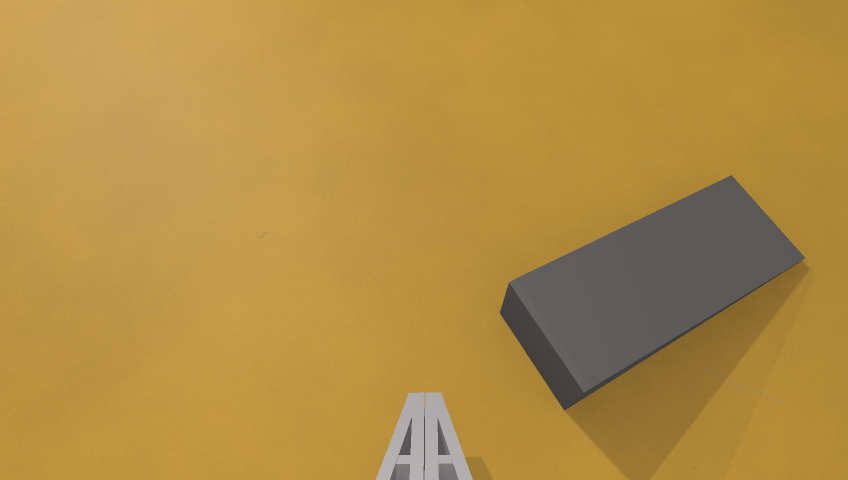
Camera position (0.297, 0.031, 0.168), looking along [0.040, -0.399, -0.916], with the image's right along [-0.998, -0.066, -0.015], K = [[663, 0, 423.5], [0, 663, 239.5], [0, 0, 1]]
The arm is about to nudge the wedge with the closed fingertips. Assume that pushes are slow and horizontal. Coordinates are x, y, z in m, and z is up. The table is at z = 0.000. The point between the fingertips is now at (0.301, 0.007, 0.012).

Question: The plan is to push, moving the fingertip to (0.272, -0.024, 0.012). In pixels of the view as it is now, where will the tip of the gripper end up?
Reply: (552, 296)

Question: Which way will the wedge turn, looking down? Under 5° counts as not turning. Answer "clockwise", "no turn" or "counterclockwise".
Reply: clockwise
